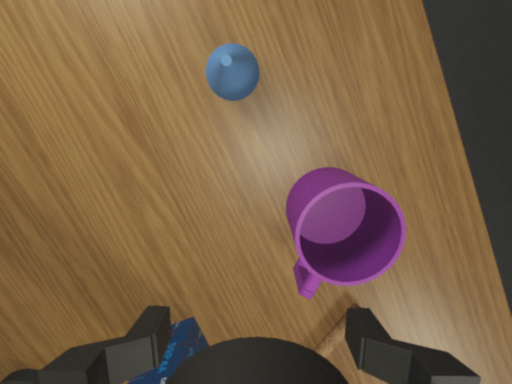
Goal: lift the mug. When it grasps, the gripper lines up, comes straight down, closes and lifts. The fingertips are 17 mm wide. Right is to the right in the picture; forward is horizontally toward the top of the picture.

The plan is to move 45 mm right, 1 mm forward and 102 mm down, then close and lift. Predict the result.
It's held firmly, and lifts cleanly.

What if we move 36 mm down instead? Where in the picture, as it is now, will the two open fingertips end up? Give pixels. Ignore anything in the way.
(188, 282) and (328, 283)

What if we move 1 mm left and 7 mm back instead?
(170, 331) and (343, 333)

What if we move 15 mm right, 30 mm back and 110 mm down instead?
(226, 268) and (323, 269)

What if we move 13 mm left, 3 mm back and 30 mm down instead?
(164, 291) and (308, 292)
